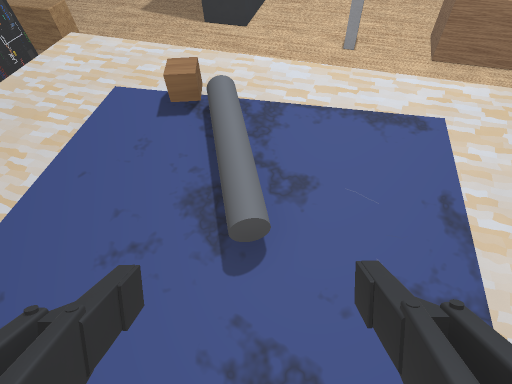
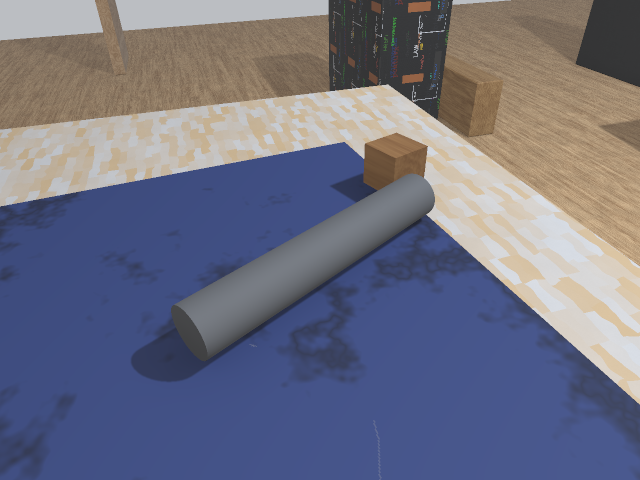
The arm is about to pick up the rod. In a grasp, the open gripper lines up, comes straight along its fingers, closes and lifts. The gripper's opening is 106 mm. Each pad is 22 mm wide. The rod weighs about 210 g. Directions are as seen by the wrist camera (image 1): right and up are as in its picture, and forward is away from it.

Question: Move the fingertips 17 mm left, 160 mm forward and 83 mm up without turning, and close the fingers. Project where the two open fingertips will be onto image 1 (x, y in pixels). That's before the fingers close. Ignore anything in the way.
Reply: [181, 156] and [287, 153]

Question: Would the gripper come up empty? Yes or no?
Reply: No

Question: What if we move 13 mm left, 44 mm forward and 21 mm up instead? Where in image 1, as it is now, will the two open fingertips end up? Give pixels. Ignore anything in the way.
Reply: [147, 232] and [313, 229]

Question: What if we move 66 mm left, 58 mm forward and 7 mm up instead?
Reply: [75, 250] and [230, 247]

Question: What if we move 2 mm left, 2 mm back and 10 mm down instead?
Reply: [136, 306] and [351, 303]

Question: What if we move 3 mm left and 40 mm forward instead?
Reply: [159, 266] and [329, 263]
